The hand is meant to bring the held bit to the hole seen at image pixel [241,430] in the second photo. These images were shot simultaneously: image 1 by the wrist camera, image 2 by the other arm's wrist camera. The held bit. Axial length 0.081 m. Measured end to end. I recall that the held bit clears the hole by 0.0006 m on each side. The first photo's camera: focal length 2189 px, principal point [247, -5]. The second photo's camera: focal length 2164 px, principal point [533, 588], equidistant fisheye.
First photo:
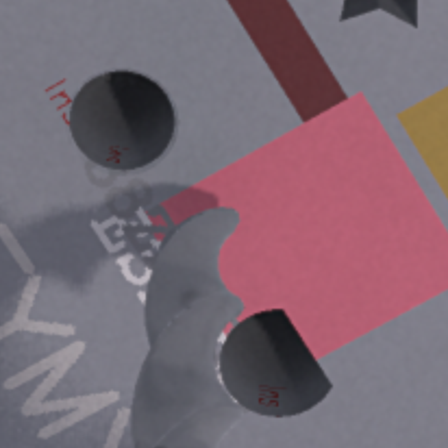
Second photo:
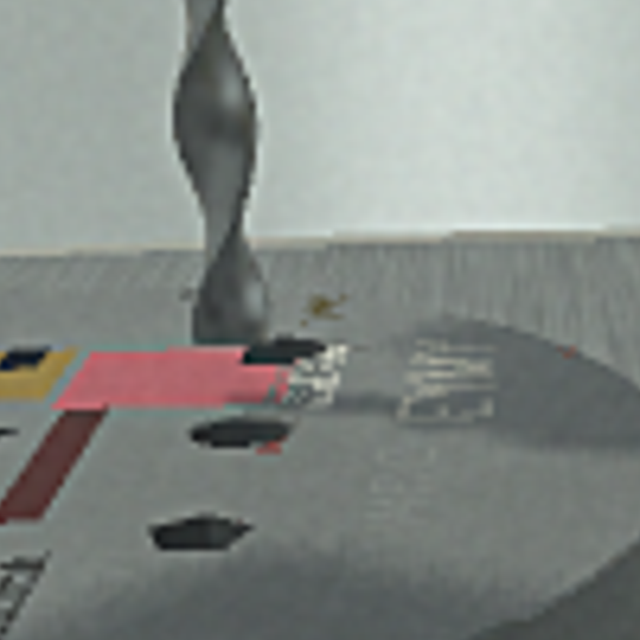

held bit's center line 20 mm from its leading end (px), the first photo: [192, 334]
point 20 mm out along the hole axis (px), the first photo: [105, 219]
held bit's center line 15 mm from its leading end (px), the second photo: [218, 169]
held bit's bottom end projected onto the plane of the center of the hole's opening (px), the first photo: [200, 209]
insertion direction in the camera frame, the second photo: [0.02, 0.93, 0.37]
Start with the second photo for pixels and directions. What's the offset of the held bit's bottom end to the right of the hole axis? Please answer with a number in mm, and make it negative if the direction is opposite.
-0.1
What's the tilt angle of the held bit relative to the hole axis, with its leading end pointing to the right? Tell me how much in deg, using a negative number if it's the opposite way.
2
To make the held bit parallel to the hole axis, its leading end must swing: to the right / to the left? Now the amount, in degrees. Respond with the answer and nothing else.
2° left
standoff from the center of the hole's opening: 5.1 mm
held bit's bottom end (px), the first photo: [199, 234]
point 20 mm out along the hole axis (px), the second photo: [227, 190]
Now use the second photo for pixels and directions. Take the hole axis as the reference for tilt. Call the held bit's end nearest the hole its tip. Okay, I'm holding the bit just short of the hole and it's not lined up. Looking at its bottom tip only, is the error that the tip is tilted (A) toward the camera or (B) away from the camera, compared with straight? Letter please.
B
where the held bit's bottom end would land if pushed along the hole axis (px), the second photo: [237, 397]
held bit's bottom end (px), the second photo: [234, 340]
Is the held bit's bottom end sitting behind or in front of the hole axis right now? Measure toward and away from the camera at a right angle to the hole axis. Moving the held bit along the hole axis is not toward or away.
behind
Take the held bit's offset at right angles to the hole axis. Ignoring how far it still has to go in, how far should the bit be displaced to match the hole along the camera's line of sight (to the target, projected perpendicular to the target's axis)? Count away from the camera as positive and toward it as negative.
-9.7 mm
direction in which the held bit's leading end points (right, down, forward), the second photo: [0.04, 0.91, 0.41]
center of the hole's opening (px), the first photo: [121, 122]
